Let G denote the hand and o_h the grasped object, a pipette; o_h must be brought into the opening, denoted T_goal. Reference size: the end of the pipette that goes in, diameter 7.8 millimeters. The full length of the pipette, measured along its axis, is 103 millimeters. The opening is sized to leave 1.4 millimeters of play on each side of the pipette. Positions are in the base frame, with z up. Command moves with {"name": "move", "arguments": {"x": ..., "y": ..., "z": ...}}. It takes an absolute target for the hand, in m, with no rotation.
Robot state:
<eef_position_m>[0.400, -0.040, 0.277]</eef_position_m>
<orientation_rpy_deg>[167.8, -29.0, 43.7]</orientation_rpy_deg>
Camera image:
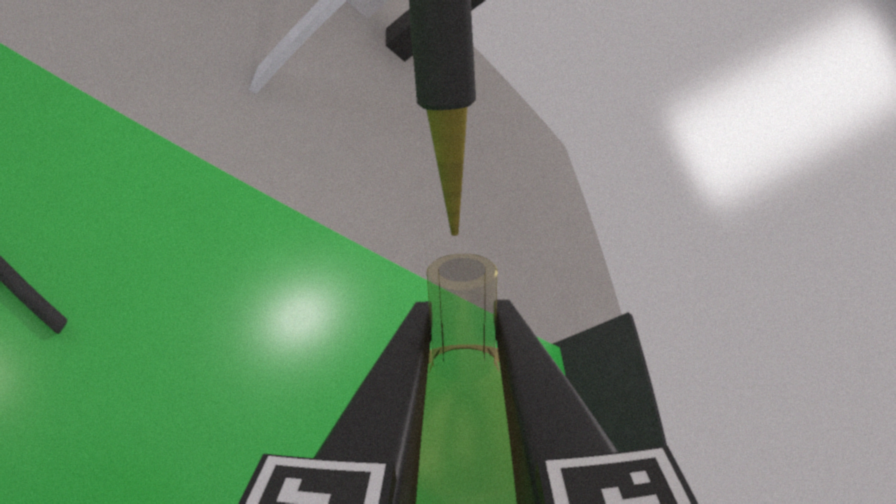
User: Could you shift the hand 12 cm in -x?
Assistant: {"name": "move", "arguments": {"x": 0.280, "y": -0.040, "z": 0.277}}
